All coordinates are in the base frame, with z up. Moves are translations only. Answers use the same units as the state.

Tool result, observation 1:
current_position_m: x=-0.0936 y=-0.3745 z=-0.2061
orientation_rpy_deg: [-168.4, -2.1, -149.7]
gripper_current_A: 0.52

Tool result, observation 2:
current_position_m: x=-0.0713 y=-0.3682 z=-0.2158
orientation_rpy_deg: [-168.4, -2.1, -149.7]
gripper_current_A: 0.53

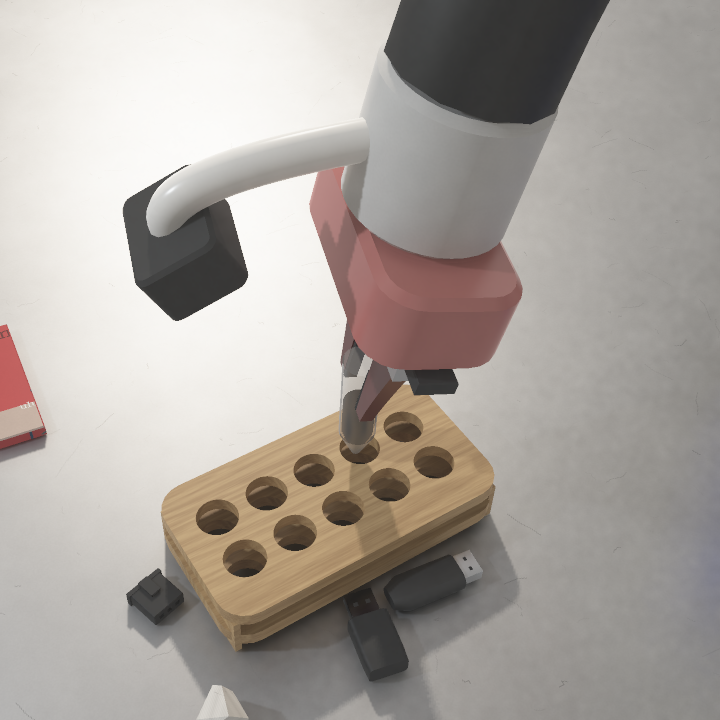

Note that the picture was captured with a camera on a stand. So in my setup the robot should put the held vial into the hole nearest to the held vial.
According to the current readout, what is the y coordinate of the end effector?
-0.3682 m

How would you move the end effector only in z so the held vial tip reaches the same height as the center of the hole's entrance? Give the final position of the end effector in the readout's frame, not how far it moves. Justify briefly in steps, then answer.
Now at x=-0.0713 y=-0.3682 z=-0.2158
Move by x=0.0000 y=0.0000 z=-0.0011
x: -0.0713 + 0.0000 = -0.0713
y: -0.3682 + 0.0000 = -0.3682
z: -0.2158 - 0.0011 = -0.2169
Answer: x=-0.0713 y=-0.3682 z=-0.2169

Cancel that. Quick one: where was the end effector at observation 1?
x=-0.0936 y=-0.3745 z=-0.2061
